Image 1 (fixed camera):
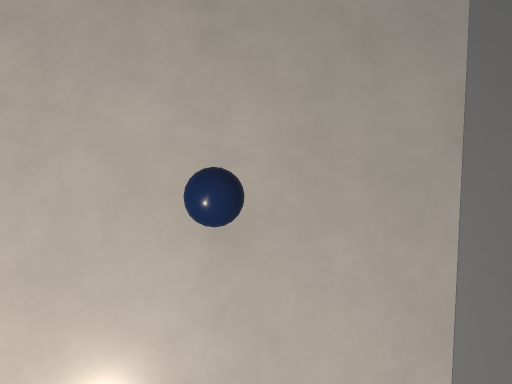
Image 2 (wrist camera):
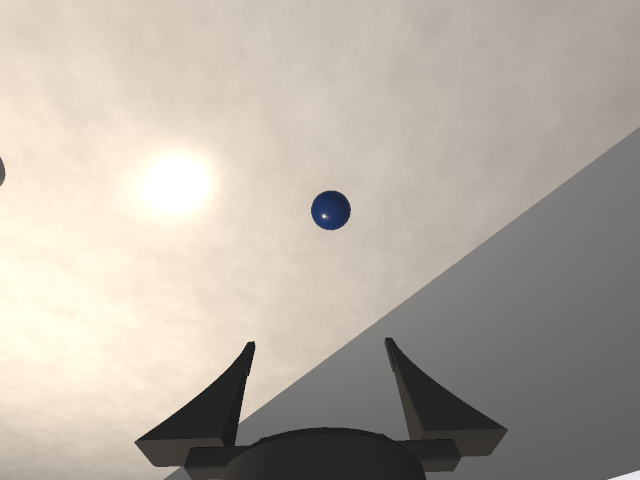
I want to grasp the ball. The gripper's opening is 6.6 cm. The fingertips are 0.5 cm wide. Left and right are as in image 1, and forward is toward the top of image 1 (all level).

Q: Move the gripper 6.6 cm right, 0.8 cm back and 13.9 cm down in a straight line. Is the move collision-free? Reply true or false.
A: true
